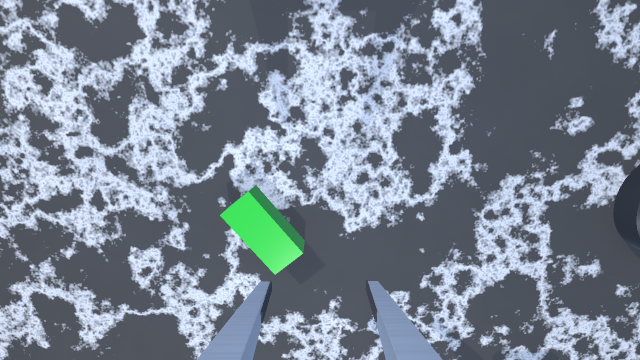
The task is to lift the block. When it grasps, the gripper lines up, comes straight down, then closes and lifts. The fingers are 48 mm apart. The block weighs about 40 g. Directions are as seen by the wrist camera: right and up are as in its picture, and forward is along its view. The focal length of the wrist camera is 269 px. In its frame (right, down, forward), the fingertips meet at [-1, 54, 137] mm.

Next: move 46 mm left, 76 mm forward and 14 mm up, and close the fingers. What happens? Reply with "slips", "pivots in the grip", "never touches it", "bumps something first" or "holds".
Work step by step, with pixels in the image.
Open fingertips: [230, 230] and [291, 230]
Their height above the table: 16 mm
Way in: clear.
The fingers overlap it by 8 mm from their tips.
Width at the pads: 40 mm
Once gripped, the pads press on it about 25° from head-on.
Weight: about 40 g
Center of mass: [265, 228], 1 mm horizontally from the middle of where it's gripped
The pads can hold that.
Answer: holds
